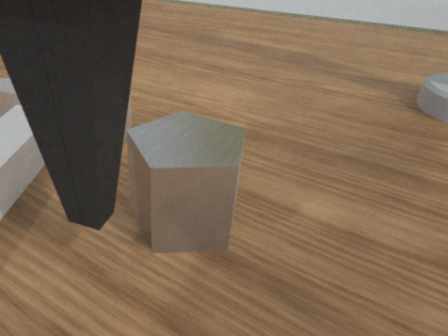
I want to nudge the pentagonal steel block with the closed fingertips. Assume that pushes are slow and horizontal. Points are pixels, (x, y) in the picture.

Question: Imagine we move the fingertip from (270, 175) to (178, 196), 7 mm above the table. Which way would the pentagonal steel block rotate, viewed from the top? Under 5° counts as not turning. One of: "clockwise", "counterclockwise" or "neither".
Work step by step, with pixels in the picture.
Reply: In the picture, it goes mostly left.
The center of mass is at (186, 180). Projected to the push's height, it's at (185, 206).
The push's line passes above the center of mass.
Pushing left, above the center of mass, turns it counterclockwise.
Answer: counterclockwise
